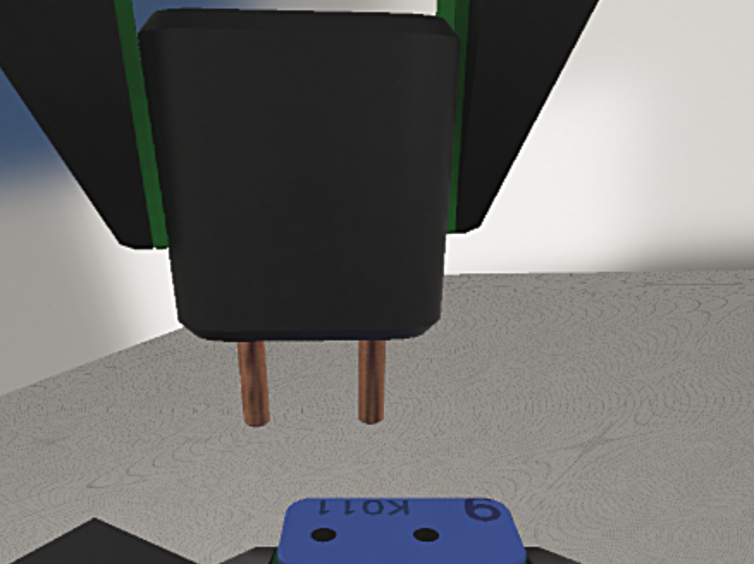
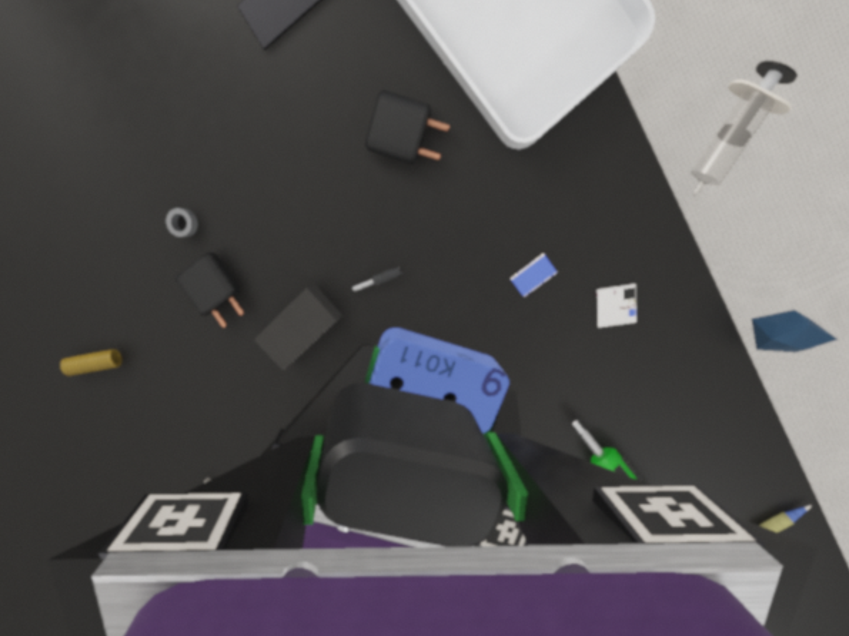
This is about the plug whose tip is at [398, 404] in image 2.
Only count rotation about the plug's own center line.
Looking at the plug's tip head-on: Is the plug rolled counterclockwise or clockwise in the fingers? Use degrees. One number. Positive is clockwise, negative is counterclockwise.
-14

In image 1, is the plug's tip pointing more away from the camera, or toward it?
away

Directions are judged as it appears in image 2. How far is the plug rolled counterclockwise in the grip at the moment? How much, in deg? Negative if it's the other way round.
-14
